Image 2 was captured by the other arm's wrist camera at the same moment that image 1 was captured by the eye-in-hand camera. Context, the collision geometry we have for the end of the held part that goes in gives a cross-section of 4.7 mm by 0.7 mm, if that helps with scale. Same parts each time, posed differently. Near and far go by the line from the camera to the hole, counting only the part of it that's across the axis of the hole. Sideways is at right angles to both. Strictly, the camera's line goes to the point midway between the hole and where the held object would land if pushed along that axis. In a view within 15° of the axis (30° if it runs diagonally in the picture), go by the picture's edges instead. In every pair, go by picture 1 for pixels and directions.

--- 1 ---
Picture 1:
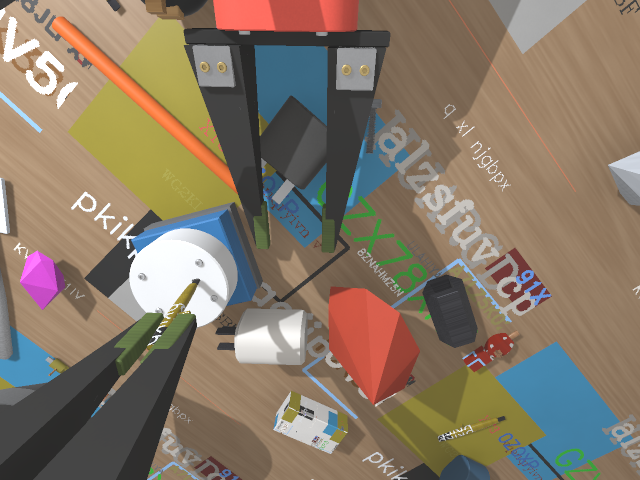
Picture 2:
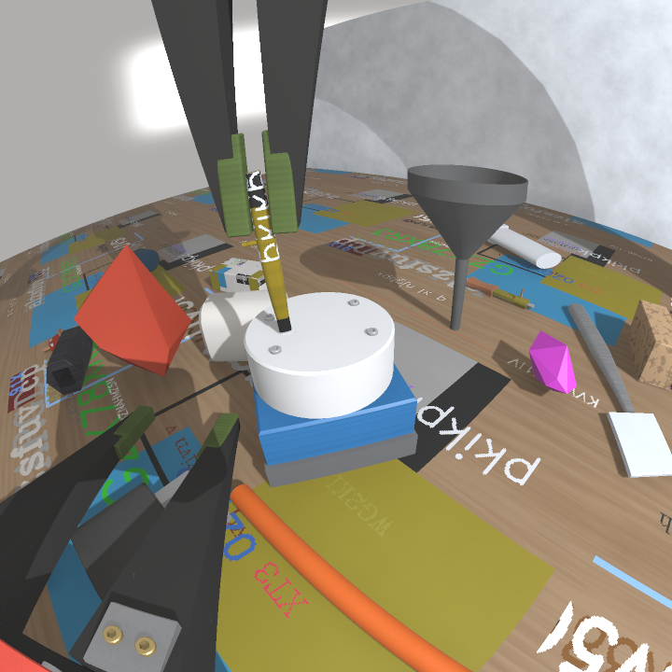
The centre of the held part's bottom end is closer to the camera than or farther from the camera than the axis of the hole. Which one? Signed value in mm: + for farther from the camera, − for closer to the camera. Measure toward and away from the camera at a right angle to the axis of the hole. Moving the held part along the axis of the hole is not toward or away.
-1.1

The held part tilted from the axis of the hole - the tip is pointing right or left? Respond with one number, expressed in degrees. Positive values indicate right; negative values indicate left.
-3

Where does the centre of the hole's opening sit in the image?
(195, 279)

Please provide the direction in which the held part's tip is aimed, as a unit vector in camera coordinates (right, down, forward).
[-0.03, -0.36, 0.93]

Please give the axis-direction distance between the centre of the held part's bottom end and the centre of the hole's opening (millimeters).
1.3 mm

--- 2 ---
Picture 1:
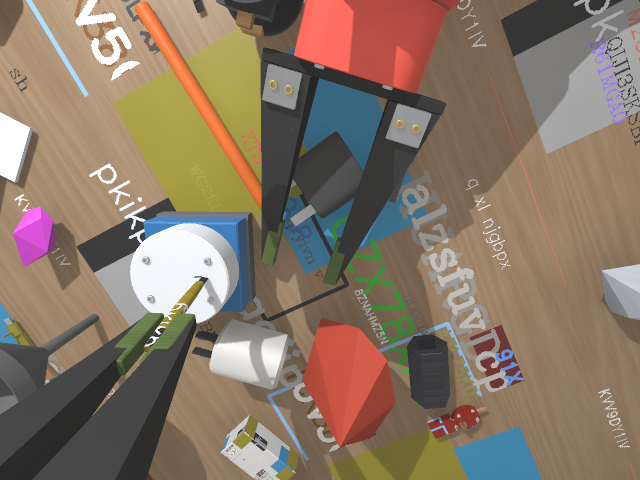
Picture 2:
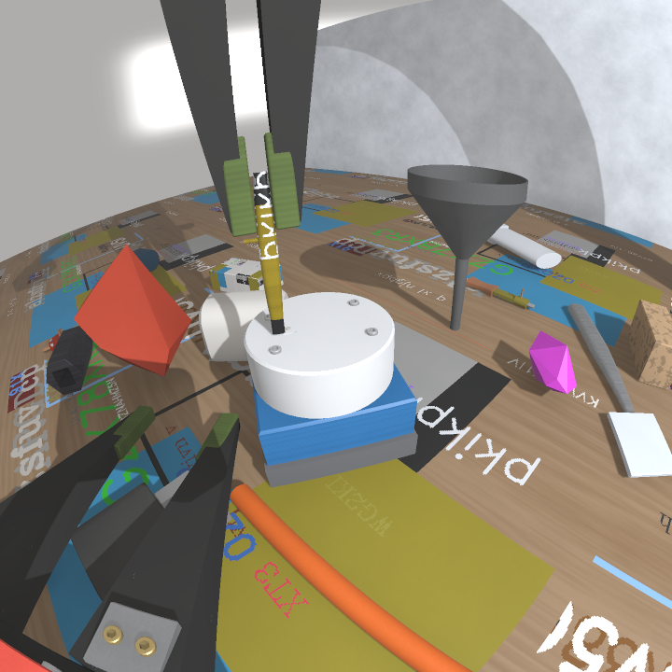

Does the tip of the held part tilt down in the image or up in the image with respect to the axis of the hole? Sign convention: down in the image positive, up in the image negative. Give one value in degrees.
-10

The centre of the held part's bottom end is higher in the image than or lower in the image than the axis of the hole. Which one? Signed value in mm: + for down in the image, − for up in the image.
0.0

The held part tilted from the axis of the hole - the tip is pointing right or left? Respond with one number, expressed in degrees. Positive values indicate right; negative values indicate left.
2

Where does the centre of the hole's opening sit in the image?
(198, 277)

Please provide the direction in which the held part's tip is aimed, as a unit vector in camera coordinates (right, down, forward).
[0.08, -0.40, 0.91]

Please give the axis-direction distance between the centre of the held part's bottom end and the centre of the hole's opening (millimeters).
0.7 mm

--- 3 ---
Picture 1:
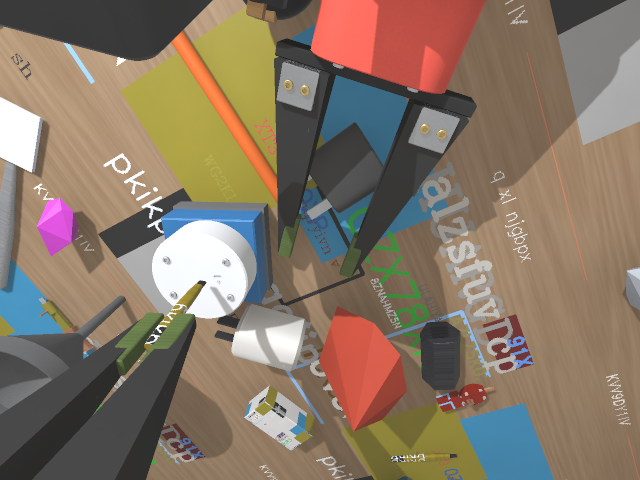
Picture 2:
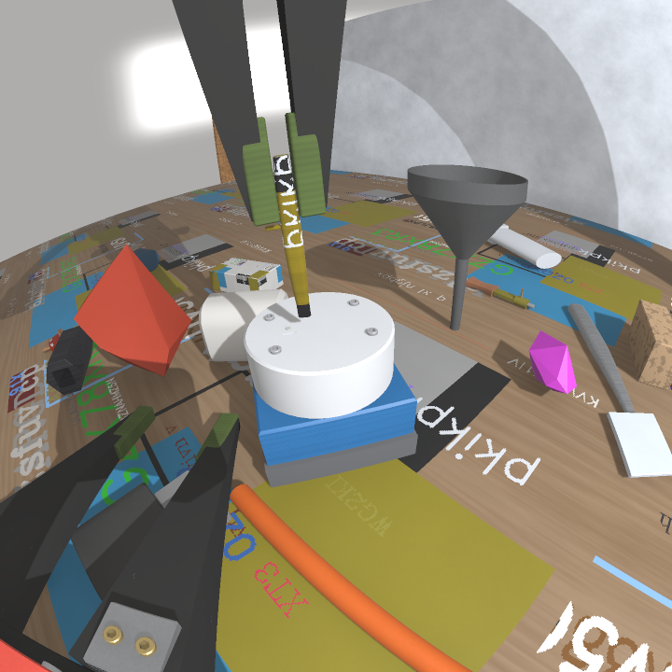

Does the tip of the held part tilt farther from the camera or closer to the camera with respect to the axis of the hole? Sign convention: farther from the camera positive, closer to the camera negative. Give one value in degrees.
4

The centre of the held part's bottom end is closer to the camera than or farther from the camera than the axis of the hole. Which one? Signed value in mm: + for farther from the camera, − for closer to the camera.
4.3

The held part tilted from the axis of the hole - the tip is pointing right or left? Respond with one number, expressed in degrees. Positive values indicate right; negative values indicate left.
0

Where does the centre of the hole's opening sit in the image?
(217, 276)

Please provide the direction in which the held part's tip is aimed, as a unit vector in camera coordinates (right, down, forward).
[0.05, -0.35, 0.94]

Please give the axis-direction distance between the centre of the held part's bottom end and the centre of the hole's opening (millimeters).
5.6 mm
